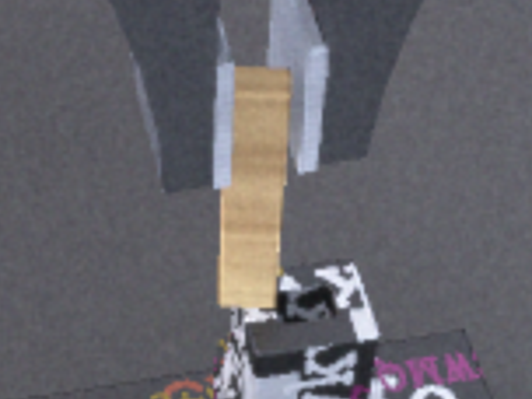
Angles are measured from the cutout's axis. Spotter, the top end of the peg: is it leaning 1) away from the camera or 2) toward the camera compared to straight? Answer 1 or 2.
2
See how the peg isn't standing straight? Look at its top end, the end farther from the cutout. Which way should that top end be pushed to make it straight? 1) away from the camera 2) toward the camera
1
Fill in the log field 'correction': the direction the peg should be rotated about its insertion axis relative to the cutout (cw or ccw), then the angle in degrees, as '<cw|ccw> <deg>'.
ccw 15
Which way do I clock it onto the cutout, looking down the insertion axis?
Counterclockwise
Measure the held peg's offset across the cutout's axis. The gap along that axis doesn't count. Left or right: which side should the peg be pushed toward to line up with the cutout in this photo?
right
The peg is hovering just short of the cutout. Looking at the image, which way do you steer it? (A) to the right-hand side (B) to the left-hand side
A
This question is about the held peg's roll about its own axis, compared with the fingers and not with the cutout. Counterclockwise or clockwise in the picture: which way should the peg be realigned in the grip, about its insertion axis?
counterclockwise
